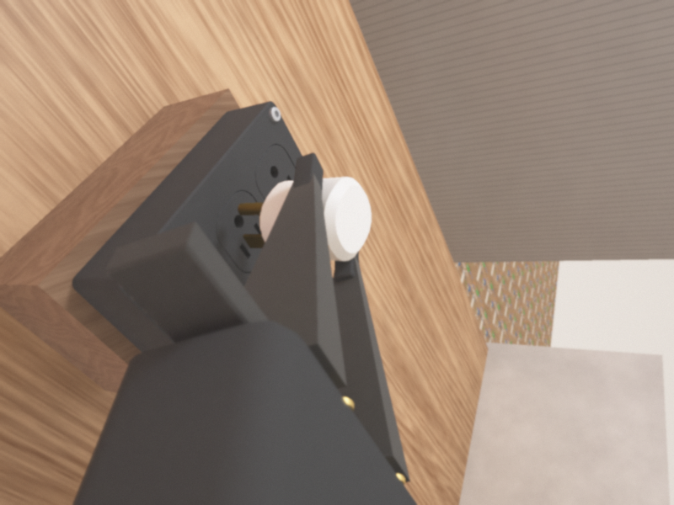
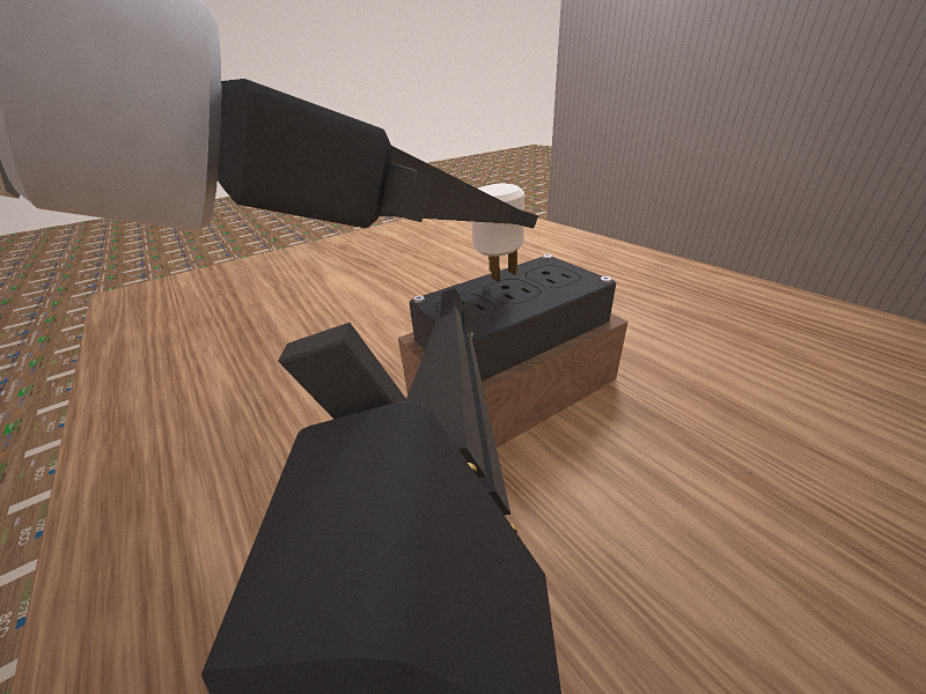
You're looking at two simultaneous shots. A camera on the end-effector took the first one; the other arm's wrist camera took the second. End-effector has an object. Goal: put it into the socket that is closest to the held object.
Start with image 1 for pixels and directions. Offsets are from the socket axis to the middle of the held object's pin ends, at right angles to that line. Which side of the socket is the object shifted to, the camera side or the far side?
The camera side, 8 mm.
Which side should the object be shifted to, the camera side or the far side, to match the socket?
The far side, 8 mm.
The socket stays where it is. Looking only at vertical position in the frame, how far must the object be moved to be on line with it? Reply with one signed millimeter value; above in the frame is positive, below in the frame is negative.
-4 mm
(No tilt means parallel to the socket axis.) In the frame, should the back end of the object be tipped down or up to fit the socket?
up
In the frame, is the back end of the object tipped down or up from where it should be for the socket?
down
